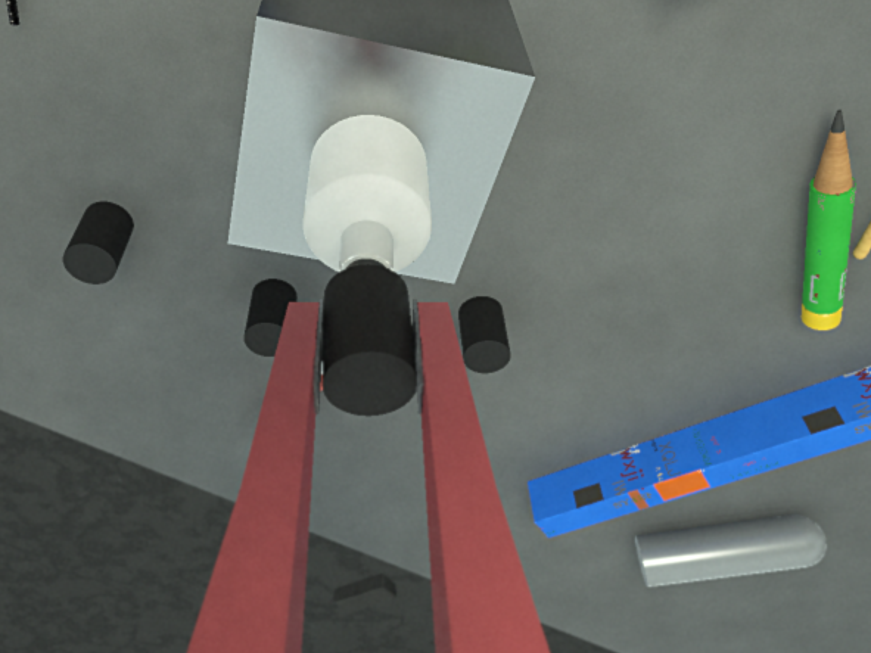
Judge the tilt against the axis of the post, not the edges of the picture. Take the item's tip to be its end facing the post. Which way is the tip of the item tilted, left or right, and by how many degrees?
Left, 2 degrees
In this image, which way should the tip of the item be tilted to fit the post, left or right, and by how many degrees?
Right, 2 degrees
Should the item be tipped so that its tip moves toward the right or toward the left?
Its tip should move toward the right.
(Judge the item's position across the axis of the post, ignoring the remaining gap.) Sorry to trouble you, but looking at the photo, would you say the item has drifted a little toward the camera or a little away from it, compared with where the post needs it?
toward
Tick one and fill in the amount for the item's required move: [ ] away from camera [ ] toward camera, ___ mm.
Away from camera, 1.0 mm
